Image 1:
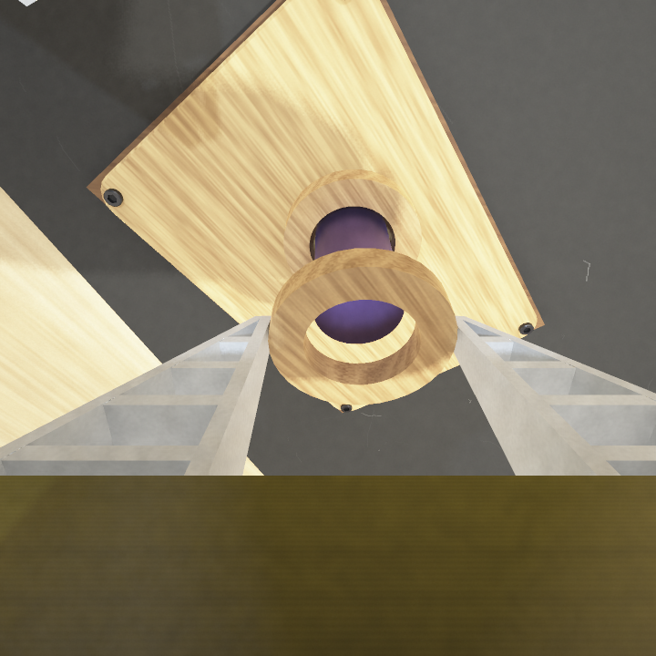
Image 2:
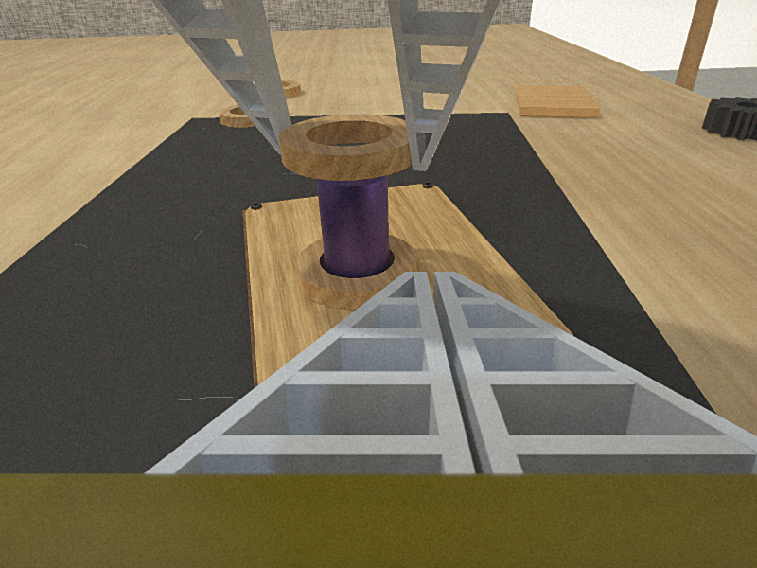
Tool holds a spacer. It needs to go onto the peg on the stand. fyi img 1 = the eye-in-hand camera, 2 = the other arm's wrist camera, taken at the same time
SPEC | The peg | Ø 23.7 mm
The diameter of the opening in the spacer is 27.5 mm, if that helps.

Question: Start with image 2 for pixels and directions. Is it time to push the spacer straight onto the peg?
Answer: Yes. It's lined up and straight, so slide it straight on.
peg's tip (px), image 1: (358, 311)
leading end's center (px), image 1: (359, 325)
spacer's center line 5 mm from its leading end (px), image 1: (361, 338)
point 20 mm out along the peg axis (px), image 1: (364, 367)
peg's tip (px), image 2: (351, 173)
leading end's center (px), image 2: (350, 155)
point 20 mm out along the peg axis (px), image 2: (348, 111)
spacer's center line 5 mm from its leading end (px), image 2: (349, 140)
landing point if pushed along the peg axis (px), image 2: (351, 173)
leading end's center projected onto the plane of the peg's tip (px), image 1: (358, 310)
